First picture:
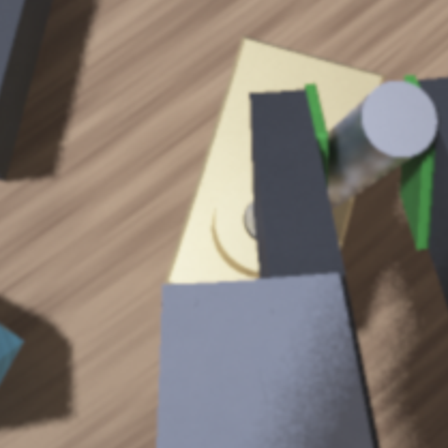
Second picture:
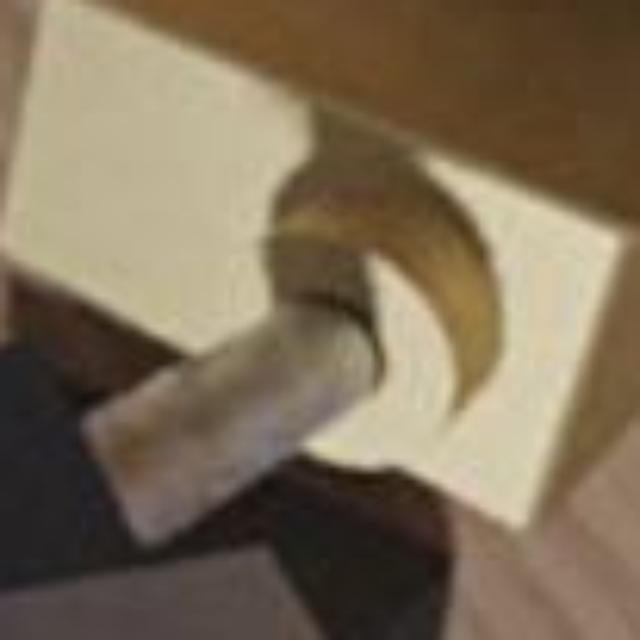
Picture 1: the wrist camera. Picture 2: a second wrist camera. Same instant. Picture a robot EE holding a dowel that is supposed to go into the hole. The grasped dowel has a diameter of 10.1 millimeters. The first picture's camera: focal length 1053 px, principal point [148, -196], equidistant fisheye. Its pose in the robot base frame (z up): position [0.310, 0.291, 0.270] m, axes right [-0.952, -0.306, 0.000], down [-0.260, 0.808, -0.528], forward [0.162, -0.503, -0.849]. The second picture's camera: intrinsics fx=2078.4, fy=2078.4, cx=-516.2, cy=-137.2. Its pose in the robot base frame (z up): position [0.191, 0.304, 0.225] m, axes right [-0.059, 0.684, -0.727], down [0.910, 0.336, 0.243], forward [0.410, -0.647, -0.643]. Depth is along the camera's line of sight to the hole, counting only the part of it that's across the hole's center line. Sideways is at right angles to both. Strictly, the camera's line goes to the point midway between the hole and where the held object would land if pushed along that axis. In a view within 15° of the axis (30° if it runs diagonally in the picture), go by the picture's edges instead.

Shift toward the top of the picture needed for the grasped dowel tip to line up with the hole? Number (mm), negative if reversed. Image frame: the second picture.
0.0
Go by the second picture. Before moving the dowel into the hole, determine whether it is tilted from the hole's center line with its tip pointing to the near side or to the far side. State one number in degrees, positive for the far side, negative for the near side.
5
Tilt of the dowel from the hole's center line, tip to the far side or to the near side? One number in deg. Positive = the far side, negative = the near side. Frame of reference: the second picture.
5
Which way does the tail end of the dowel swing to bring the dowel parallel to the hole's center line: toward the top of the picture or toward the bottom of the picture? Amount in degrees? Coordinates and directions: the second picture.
Down, 4°
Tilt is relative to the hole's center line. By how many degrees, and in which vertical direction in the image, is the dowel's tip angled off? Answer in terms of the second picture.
4° down
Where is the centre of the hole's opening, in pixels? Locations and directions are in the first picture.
[269, 219]
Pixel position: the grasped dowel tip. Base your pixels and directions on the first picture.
[270, 217]
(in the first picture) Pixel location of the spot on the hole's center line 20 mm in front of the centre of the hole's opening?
[282, 200]
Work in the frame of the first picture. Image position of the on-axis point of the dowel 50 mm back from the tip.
[345, 161]
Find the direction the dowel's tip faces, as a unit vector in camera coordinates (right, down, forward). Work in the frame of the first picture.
[-0.11, 0.52, 0.84]
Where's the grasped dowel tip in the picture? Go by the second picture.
[319, 357]
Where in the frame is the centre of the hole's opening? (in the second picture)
[329, 348]
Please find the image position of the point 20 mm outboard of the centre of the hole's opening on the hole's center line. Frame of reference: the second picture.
[213, 446]
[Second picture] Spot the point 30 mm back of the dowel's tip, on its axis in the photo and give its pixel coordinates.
[133, 471]
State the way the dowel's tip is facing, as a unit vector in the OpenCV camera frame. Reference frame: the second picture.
[0.74, -0.13, 0.66]
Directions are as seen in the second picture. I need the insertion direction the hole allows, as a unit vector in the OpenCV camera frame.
[0.73, -0.24, 0.64]
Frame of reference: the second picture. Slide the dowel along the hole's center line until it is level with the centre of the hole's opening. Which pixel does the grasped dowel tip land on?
[329, 348]
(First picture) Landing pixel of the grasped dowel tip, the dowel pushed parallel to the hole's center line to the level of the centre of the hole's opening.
[269, 219]
